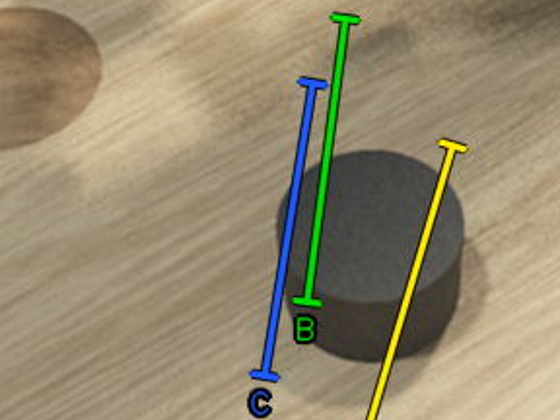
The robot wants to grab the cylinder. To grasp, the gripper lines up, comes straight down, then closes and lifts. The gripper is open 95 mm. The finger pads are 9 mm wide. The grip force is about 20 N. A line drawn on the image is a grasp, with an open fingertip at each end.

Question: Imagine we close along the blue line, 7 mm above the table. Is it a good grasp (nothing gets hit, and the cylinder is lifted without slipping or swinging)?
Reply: No.
